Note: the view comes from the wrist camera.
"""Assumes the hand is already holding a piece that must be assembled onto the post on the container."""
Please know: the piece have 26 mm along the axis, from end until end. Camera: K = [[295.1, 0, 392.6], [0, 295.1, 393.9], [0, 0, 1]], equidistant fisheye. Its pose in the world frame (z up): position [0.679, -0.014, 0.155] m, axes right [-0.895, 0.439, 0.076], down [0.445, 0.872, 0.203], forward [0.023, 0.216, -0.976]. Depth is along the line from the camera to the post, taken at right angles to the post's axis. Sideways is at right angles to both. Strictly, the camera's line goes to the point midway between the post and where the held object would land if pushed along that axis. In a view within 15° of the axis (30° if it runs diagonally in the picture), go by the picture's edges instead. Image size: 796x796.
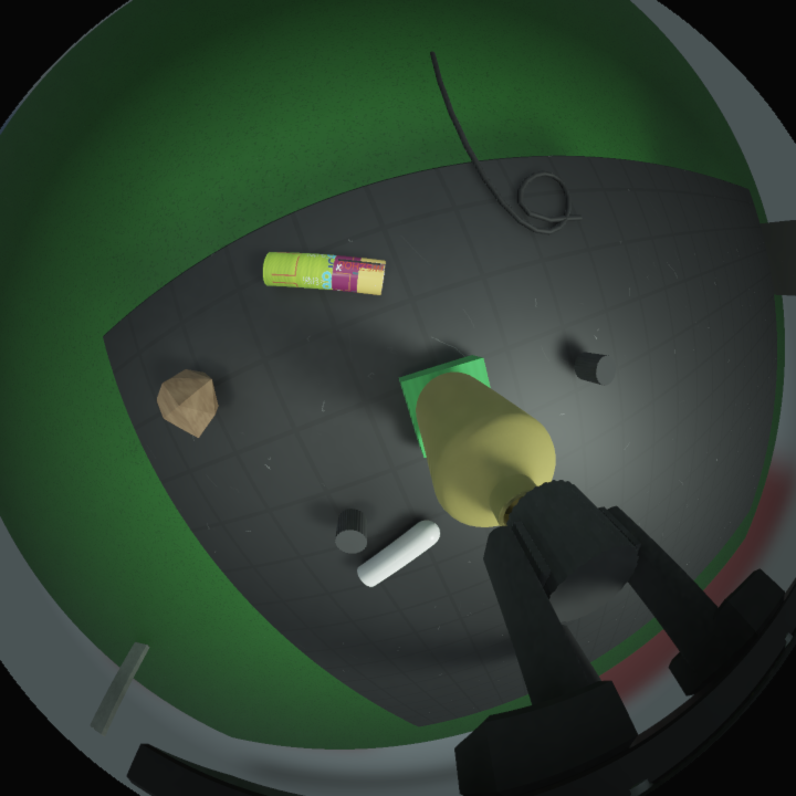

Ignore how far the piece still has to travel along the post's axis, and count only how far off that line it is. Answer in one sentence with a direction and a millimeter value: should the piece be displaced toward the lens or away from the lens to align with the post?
It should be displaced 1.7 mm away from the lens.

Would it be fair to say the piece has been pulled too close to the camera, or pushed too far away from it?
pulled

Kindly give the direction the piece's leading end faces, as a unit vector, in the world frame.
[-0.09, 0.02, -1.00]

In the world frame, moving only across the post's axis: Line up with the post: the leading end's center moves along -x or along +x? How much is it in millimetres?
3.7 mm +x

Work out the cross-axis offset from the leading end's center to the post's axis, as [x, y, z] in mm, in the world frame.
[3.7, 2.6, -0.3]
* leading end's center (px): (545, 516)
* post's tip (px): (524, 513)
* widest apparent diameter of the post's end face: 55 px
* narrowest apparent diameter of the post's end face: 38 px
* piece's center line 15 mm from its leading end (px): (571, 554)
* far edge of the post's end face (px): (534, 528)
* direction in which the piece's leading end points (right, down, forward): [0.01, -0.23, 0.97]
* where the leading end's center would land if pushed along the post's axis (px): (534, 501)
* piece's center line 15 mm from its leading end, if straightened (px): (572, 554)
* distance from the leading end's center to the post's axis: 4.5 mm
